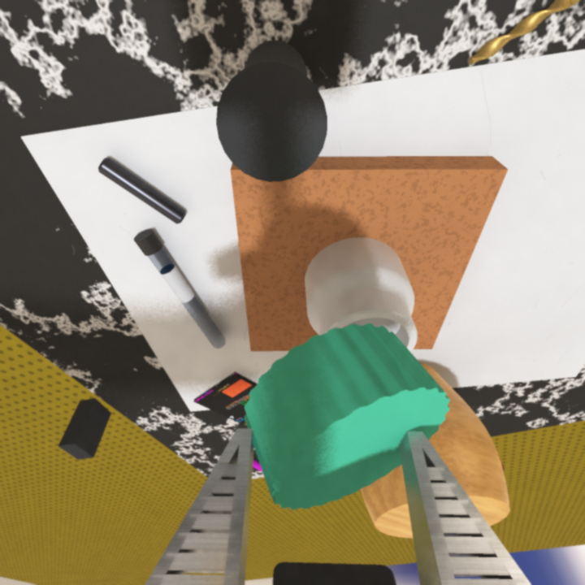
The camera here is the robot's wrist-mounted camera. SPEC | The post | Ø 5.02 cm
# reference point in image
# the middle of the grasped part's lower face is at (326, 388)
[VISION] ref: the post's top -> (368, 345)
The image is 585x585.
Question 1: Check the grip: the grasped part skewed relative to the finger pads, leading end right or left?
Left

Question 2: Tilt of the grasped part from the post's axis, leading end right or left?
Left

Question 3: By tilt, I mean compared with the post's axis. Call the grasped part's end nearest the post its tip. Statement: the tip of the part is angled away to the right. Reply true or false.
false

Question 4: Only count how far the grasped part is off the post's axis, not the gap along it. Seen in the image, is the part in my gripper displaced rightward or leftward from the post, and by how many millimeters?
Leftward, 19.5 mm

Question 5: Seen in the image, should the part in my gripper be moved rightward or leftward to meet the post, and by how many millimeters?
Rightward, 19.5 mm

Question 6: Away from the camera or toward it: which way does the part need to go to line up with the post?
away

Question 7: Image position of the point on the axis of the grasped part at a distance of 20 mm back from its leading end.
(358, 442)

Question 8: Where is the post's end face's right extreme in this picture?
(415, 337)

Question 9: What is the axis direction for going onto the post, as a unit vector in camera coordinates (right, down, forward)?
[-0.02, -0.67, 0.74]

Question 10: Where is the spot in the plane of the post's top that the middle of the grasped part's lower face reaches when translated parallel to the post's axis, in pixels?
(315, 282)
